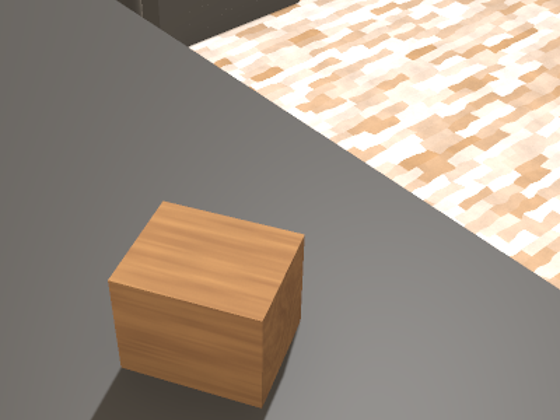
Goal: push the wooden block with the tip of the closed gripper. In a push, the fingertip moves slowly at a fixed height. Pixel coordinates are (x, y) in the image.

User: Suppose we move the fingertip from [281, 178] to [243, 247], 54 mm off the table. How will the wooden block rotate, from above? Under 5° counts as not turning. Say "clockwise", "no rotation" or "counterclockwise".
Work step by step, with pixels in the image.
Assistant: In the image, it goes mostly down.
The center of mass is at [211, 302]. Projected to the push's height, it's at [209, 263].
The push's line passes right of the center of mass.
Pushing down, right of the center of mass, turns it clockwise.
Answer: clockwise
